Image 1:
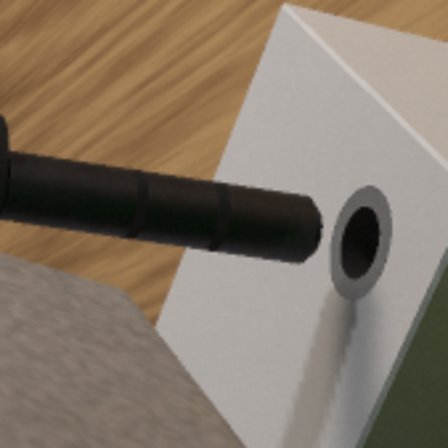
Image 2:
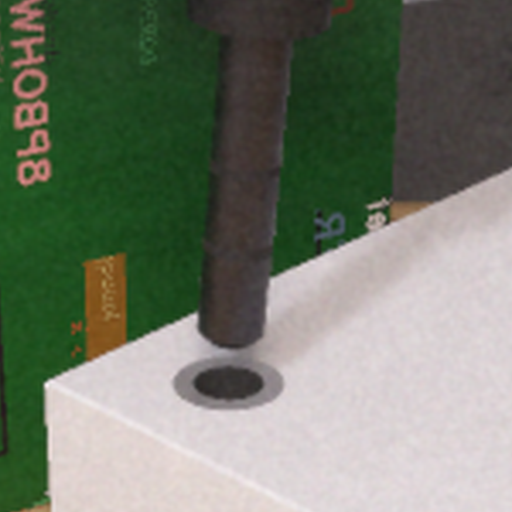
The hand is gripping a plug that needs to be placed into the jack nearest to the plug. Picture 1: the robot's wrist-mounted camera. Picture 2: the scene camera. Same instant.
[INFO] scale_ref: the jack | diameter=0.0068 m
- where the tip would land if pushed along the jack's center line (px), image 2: (229,383)
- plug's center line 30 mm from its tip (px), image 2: (257,17)
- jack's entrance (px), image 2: (228,383)
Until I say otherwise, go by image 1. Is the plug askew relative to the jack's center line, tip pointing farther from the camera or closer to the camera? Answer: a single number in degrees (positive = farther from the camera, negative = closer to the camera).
-3
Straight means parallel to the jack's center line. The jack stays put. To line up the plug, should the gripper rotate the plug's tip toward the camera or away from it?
Rotate the tip 3° away from the camera.
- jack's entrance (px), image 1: (360,242)
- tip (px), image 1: (311,231)
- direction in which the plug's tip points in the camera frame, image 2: [-0.07, 0.83, 0.56]
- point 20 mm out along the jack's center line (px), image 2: (230,184)
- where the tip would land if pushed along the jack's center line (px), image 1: (359,242)
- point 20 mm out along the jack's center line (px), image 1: (154,195)
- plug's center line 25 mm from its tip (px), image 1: (44,191)
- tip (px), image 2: (229,339)
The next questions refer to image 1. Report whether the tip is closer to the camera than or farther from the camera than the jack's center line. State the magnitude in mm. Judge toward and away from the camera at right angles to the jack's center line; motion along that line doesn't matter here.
0 mm
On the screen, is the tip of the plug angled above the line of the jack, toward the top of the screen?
Yes
